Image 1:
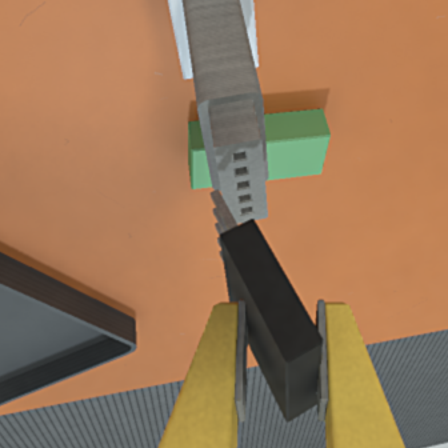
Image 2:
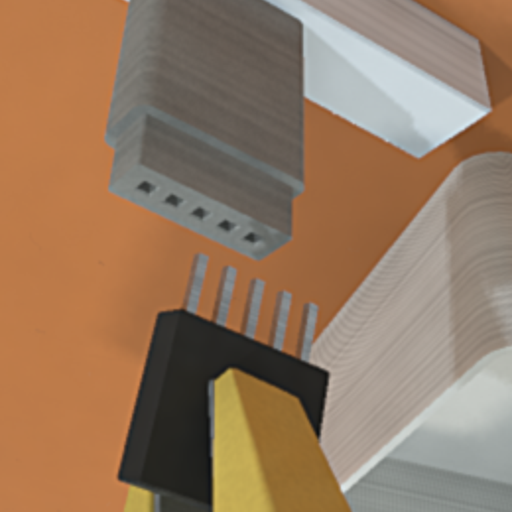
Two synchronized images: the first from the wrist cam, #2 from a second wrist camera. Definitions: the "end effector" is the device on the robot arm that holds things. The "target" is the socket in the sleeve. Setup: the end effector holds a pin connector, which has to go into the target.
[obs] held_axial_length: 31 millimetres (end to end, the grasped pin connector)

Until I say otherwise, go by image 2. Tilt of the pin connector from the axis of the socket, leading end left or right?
Right
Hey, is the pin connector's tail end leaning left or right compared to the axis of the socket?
Left
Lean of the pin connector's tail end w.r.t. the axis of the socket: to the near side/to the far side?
Far side
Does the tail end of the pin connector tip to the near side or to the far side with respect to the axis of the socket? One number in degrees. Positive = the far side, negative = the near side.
15
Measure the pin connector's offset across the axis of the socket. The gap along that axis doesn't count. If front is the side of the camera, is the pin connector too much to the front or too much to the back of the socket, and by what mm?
Too much to the front, 0.9 mm.
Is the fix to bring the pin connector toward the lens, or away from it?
Away from the lens, 0.9 mm.
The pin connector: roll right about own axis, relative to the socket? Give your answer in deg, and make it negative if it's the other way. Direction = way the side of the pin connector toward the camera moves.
1
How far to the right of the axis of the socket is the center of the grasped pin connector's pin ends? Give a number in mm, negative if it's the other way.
9.1
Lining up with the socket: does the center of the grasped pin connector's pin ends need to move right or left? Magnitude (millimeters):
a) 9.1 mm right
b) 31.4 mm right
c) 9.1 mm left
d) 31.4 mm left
c
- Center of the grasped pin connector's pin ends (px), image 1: (218, 224)
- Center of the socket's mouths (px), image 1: (243, 185)
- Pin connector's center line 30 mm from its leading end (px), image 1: (300, 378)
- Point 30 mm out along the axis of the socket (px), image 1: (271, 335)
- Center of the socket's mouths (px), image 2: (201, 214)
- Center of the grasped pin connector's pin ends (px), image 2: (257, 280)
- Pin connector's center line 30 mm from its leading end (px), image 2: (213, 501)
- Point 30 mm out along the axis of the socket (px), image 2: (185, 401)
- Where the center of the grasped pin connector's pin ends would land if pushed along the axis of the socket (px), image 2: (259, 215)
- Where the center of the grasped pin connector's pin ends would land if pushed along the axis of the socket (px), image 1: (211, 171)
